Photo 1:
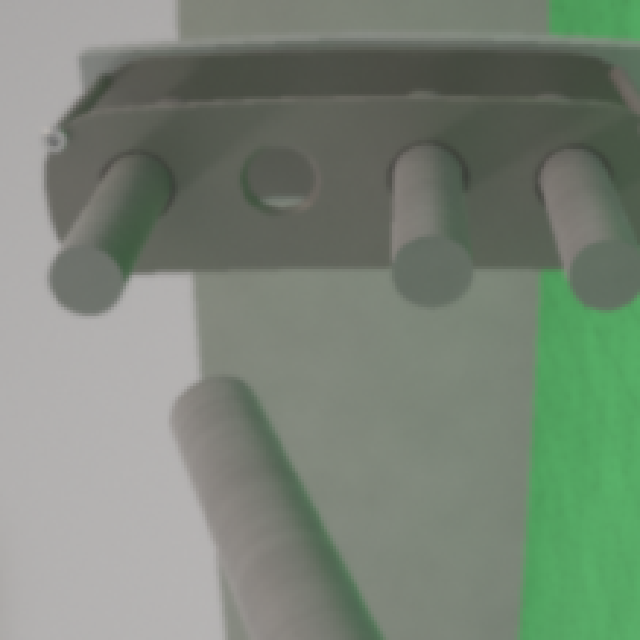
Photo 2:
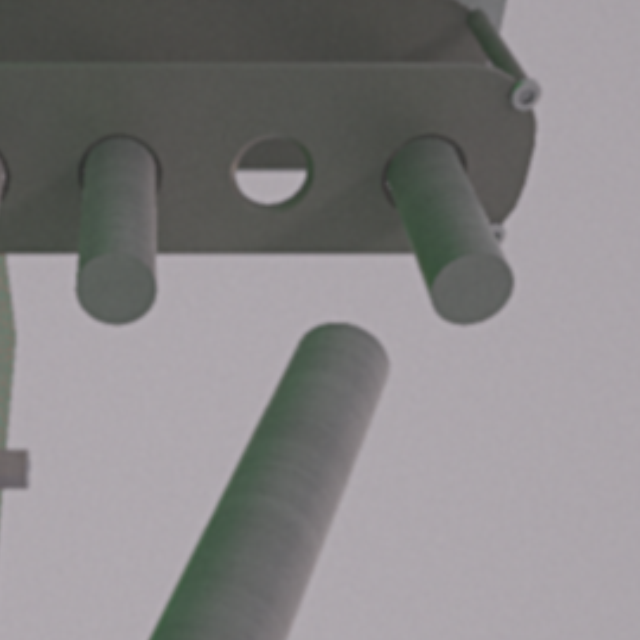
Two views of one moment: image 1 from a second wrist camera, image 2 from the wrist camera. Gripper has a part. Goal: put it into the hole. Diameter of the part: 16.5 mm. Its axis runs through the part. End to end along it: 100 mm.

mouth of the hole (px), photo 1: (280, 180)
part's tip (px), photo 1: (215, 416)
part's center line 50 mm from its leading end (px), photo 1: (295, 594)
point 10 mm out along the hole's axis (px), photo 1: (276, 195)
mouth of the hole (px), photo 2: (272, 175)
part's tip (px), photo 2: (341, 364)
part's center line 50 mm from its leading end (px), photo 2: (254, 559)
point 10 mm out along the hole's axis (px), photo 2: (275, 194)
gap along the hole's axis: 90 mm
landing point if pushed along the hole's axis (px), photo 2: (289, 139)
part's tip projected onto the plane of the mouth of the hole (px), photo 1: (269, 212)
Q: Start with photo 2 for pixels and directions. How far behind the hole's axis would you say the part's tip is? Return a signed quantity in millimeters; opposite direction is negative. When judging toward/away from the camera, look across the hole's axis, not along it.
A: -7
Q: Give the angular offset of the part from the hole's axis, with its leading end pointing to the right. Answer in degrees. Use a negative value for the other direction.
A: +21
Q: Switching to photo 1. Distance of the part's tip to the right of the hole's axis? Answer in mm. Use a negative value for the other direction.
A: -1
